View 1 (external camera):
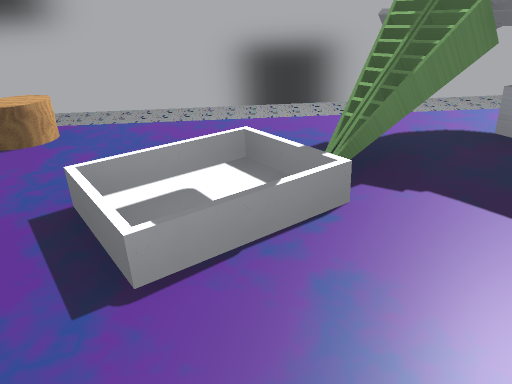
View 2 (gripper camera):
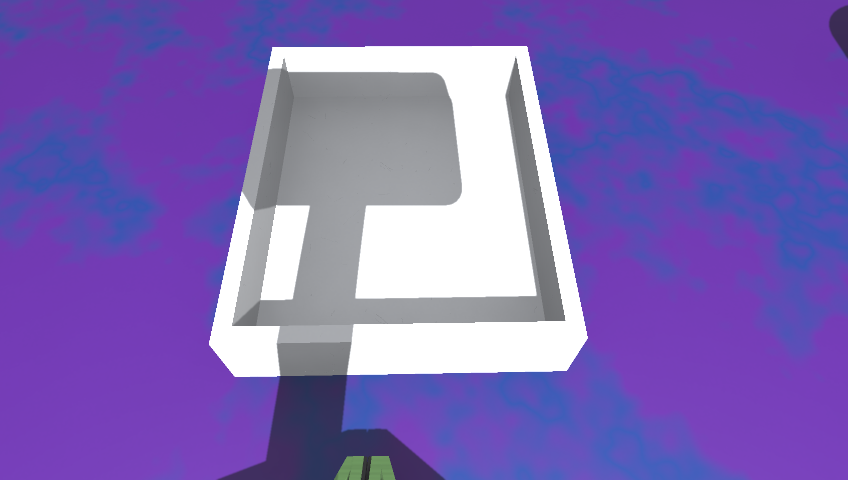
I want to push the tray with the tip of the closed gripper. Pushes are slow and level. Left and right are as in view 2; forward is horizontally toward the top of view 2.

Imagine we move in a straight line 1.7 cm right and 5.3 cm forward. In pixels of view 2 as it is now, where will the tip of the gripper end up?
[442, 256]

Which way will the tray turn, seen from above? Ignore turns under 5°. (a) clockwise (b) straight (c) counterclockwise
c

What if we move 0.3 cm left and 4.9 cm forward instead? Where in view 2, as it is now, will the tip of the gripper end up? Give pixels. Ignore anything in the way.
[366, 268]

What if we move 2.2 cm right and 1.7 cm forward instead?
[469, 391]

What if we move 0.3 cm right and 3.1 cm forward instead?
[386, 333]
